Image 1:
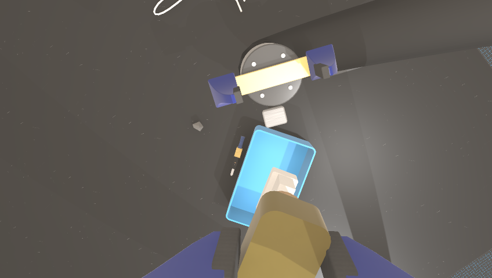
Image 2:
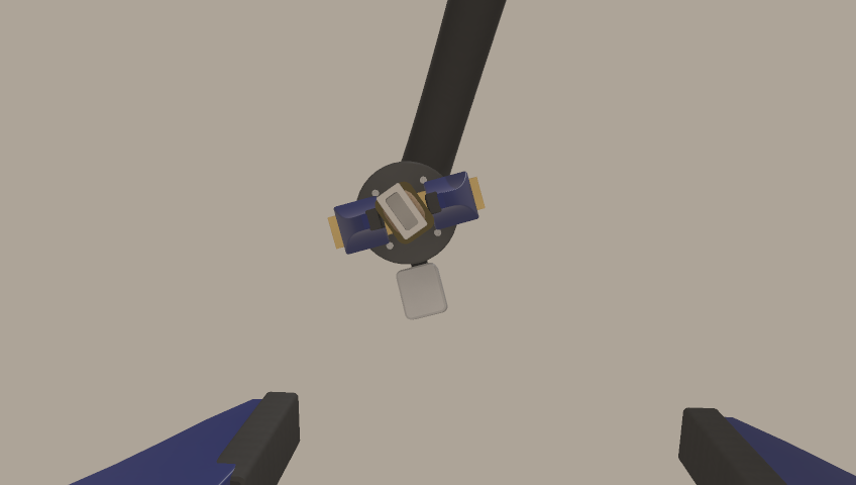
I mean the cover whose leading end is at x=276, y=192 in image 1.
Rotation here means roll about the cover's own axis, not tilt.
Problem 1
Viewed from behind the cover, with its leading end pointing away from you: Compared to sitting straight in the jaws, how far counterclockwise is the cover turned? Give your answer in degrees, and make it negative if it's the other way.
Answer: -19.9
